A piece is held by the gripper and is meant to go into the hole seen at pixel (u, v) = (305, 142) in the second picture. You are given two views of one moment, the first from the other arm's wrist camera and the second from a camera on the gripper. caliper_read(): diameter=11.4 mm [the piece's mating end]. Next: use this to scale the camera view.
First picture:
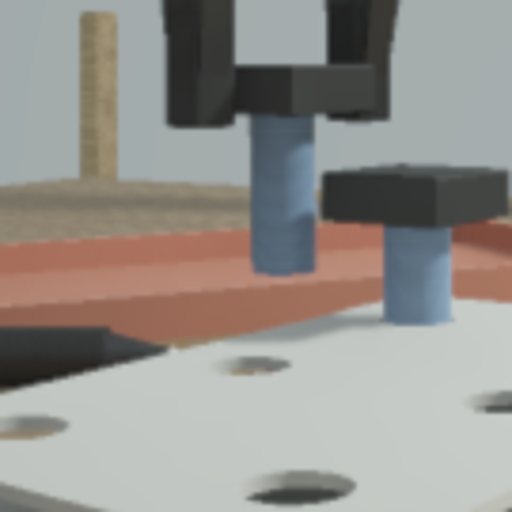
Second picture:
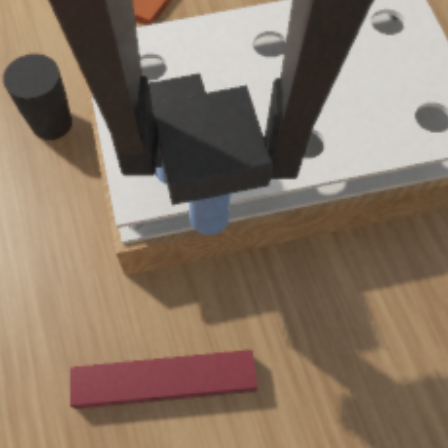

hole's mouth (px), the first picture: (248, 365)
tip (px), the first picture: (284, 271)
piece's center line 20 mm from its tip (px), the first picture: (282, 154)
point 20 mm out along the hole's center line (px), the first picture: (244, 225)
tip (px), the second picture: (209, 217)
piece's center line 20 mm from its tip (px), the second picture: (209, 175)
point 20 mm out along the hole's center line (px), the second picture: (319, 94)
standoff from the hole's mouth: 7.1 mm
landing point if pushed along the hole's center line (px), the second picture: (208, 230)
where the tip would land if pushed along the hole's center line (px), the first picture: (285, 311)
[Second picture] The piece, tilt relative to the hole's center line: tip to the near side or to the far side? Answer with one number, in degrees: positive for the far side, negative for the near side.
0
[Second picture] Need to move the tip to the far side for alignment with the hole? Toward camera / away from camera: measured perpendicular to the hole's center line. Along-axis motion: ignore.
yes
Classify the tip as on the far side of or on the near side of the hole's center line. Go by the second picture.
near side
